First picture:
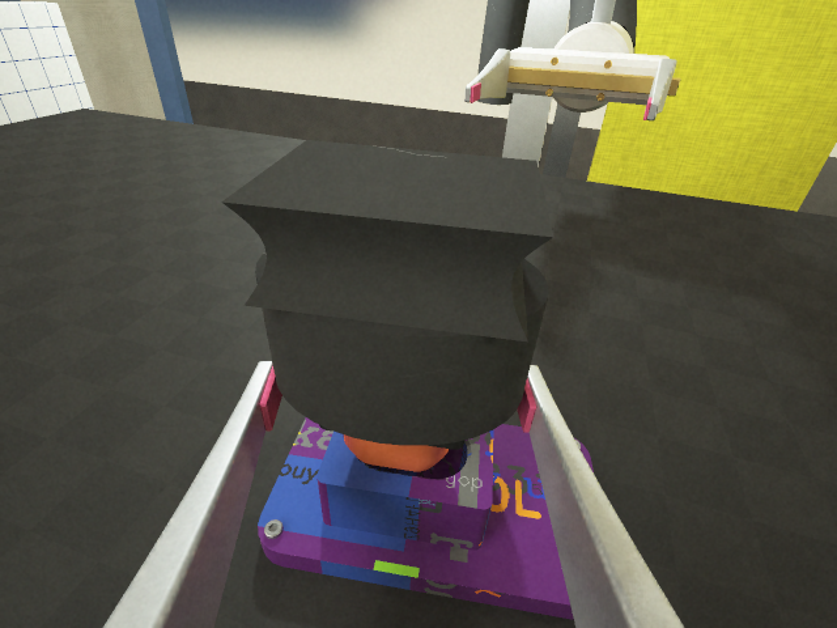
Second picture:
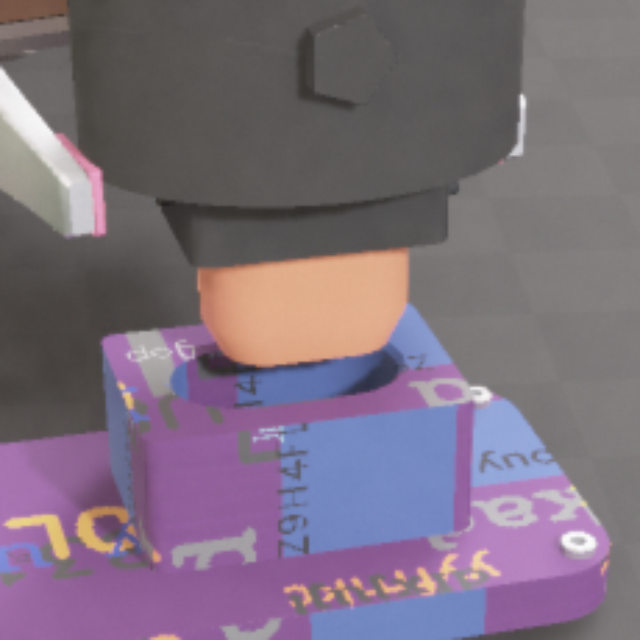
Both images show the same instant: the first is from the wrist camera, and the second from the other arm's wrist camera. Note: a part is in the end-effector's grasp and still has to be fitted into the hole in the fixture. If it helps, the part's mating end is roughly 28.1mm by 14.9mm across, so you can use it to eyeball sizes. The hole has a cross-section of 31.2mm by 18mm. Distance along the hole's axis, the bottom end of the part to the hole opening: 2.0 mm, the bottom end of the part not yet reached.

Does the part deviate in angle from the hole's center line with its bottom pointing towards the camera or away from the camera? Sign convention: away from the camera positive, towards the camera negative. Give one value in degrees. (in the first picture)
0
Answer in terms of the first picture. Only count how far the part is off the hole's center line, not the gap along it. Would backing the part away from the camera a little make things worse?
No
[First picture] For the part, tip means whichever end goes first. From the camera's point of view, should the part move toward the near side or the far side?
Toward the far side.
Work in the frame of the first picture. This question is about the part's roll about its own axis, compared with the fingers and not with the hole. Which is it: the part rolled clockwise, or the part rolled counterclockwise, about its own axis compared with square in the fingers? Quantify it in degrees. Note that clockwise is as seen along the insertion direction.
10° clockwise
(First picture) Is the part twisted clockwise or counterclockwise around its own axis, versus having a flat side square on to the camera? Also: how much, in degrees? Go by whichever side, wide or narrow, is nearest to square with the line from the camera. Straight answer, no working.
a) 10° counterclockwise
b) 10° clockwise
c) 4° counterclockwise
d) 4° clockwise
b
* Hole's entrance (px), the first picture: (411, 444)
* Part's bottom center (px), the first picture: (396, 448)
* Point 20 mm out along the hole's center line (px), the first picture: (414, 393)
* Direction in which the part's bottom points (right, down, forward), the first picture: [-0.05, 0.81, 0.58]
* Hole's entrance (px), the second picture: (284, 367)
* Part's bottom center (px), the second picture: (304, 340)
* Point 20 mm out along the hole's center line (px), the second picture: (282, 227)
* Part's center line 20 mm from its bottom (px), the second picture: (302, 200)
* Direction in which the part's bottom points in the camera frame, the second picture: [-0.02, 0.80, 0.60]
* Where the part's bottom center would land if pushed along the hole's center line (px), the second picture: (304, 353)
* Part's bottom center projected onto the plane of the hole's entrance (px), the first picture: (396, 453)
